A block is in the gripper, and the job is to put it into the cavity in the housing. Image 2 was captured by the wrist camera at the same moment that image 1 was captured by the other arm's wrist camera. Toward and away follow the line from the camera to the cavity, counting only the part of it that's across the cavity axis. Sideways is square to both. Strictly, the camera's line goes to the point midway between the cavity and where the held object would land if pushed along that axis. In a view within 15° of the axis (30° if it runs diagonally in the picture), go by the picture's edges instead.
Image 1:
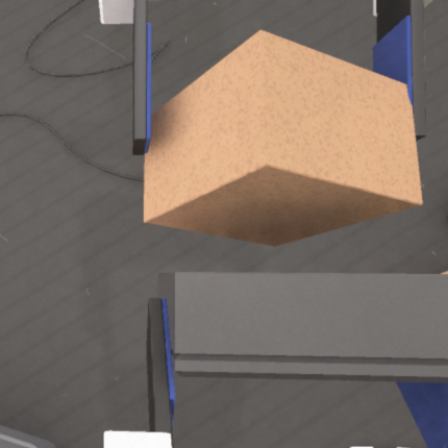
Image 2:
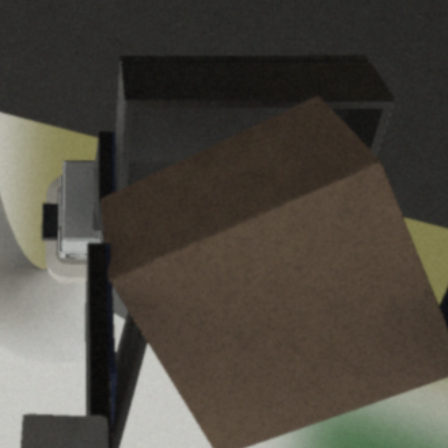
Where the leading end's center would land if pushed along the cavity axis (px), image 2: (237, 194)

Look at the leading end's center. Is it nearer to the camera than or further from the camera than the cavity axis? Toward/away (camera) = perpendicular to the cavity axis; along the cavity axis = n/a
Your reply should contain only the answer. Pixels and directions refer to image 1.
Further

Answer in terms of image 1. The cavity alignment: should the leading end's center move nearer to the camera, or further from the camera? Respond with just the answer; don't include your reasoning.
Nearer
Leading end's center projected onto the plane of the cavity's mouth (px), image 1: (272, 273)

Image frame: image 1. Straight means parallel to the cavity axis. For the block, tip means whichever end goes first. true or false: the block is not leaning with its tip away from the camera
true
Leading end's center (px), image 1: (271, 214)
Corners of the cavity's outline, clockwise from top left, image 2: (133, 107), (383, 108), (328, 284), (120, 279)

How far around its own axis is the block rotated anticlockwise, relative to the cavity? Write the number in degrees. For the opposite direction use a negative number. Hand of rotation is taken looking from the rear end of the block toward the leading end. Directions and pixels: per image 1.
28.8

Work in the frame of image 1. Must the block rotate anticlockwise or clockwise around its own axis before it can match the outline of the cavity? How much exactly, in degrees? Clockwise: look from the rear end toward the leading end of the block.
Clockwise, 28.8°
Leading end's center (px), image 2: (249, 237)

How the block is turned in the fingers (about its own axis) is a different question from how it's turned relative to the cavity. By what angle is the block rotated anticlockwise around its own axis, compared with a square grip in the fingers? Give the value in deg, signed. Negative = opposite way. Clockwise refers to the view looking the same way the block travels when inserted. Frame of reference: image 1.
28.9

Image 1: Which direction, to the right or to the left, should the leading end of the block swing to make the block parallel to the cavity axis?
Left

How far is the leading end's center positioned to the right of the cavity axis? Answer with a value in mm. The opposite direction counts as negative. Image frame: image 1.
-1.4

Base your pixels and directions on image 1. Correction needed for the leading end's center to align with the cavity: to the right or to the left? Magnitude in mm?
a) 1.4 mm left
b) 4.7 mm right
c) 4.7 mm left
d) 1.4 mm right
d
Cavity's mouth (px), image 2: (238, 203)
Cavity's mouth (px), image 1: (277, 273)
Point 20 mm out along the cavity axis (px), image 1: (276, 204)
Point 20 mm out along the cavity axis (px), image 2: (251, 253)
